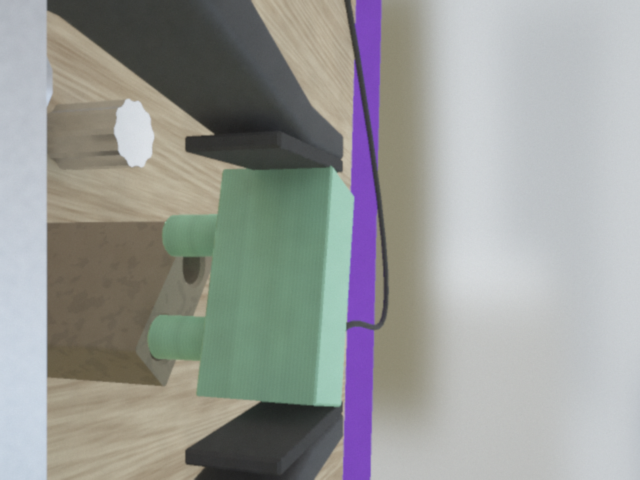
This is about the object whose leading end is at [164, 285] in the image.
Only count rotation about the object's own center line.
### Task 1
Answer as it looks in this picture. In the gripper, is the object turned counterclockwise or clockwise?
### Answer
Clockwise

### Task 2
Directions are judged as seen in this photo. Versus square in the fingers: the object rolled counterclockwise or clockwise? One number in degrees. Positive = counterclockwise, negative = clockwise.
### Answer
-15

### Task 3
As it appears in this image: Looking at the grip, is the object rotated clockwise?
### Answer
Yes
